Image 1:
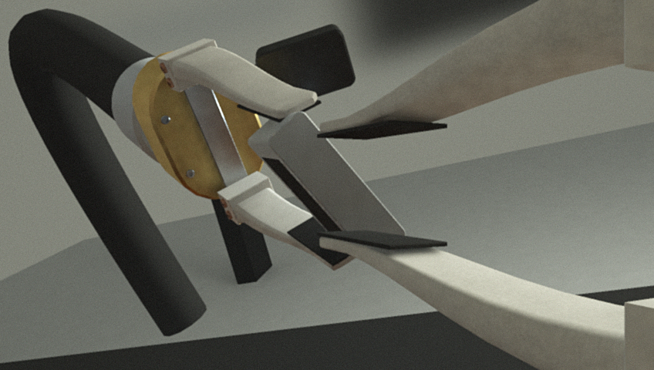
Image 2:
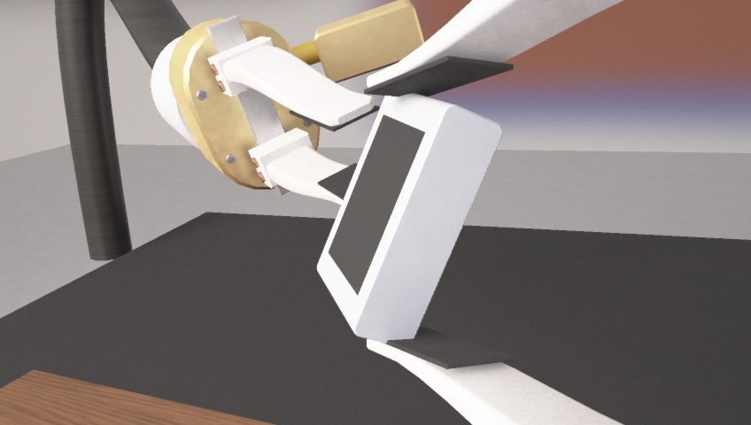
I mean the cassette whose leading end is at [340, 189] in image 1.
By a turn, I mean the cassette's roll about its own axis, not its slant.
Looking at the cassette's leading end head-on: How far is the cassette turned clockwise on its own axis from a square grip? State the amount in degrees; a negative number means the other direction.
-18
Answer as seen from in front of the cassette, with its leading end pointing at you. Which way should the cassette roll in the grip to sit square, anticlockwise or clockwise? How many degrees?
18° clockwise
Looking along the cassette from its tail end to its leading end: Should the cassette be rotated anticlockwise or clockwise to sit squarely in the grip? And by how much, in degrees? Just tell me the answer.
18° anticlockwise
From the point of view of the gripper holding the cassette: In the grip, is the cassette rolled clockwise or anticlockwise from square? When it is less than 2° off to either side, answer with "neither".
Clockwise
